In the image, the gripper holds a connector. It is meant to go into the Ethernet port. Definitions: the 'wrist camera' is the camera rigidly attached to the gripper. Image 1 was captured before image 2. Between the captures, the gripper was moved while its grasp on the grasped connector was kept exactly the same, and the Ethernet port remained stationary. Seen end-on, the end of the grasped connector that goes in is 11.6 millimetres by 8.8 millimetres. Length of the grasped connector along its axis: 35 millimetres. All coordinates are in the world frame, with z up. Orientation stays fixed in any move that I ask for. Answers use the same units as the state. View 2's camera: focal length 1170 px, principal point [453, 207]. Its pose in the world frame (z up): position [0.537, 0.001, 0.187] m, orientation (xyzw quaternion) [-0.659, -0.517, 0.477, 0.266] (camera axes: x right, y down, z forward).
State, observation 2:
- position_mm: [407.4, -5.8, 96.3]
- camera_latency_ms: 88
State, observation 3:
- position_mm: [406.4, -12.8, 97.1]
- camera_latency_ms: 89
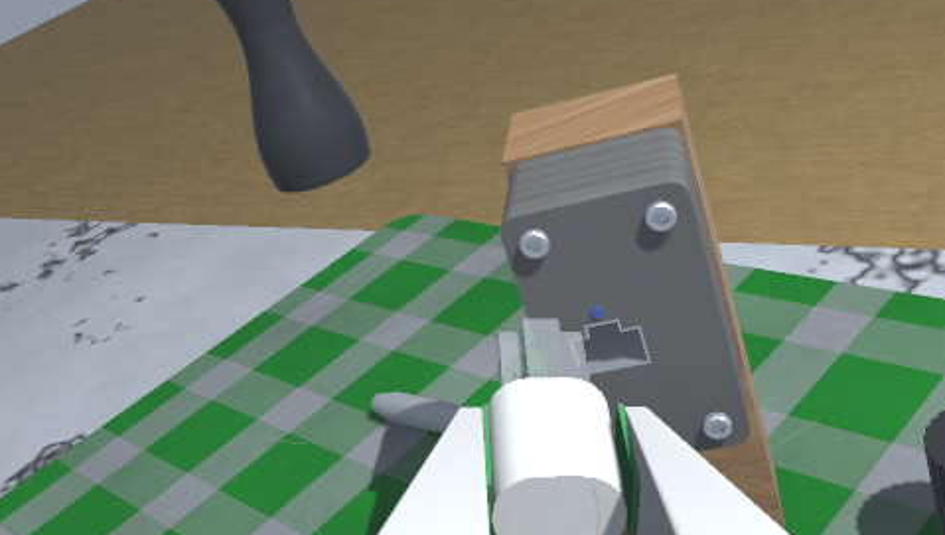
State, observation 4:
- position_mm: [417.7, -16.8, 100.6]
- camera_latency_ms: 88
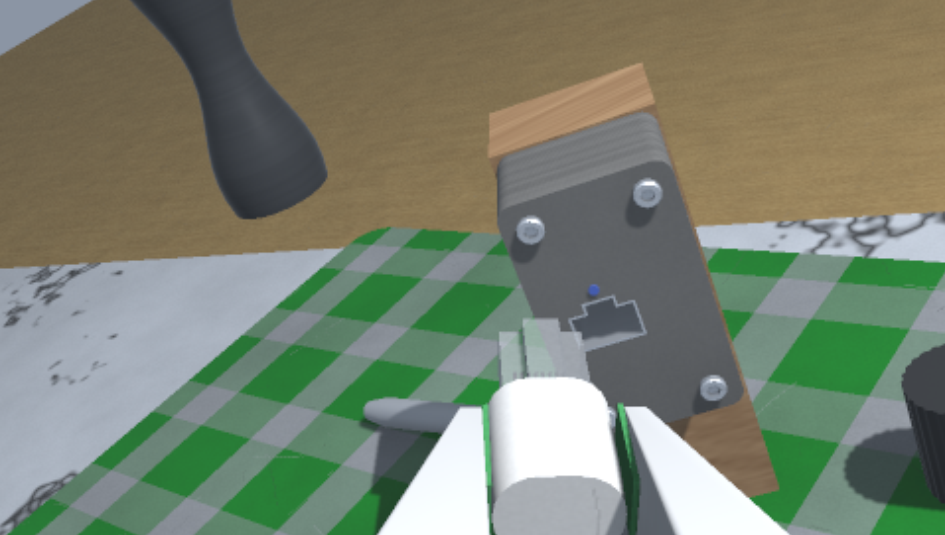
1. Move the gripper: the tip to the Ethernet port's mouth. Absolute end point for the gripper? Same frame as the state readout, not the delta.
[369.5, -9.4, 70.9]
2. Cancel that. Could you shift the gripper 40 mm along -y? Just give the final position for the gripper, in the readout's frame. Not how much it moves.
[417.7, -56.8, 100.6]
